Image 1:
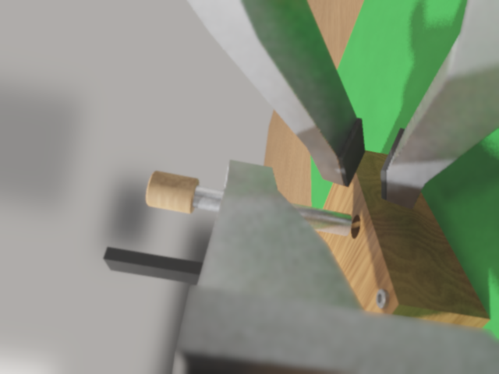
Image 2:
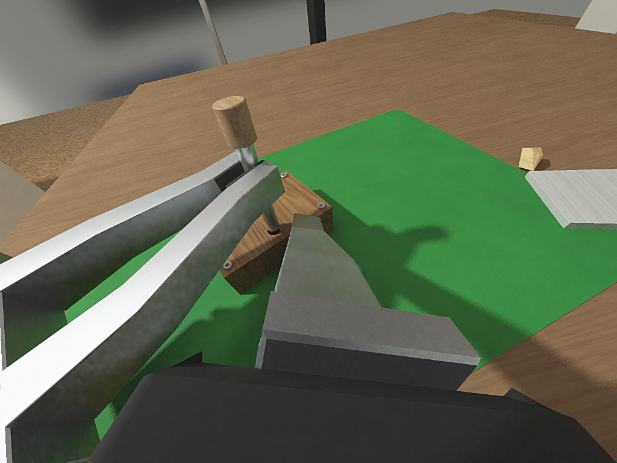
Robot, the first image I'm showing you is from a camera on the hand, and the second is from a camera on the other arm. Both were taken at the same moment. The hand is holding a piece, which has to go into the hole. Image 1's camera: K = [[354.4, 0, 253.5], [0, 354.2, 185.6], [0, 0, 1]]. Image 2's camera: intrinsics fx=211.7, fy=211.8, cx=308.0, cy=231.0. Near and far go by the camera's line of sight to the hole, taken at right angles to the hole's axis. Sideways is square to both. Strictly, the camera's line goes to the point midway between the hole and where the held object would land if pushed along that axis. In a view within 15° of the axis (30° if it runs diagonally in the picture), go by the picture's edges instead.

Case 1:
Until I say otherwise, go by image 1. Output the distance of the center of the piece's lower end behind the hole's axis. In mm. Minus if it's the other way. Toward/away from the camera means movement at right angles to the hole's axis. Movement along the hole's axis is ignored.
0.3
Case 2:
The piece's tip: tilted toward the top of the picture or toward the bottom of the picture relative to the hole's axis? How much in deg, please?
Down, 1 degree
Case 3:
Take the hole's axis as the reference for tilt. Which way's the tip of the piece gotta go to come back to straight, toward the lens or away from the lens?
Away
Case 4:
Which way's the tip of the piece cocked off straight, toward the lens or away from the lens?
Toward
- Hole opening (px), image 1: (355, 226)
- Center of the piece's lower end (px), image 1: (347, 224)
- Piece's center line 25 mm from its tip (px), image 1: (282, 212)
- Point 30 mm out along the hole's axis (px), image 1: (278, 212)
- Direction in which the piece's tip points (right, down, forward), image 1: [0.98, 0.19, 0.03]
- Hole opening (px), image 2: (274, 229)
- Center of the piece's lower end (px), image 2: (273, 226)
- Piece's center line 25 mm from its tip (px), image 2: (263, 197)
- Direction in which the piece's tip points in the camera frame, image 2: [0.11, 0.65, 0.75]
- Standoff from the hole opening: 3.0 mm
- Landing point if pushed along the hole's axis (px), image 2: (274, 229)
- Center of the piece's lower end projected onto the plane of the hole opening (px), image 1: (355, 226)
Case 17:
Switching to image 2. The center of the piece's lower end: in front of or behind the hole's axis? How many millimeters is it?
Behind, 0.1 mm
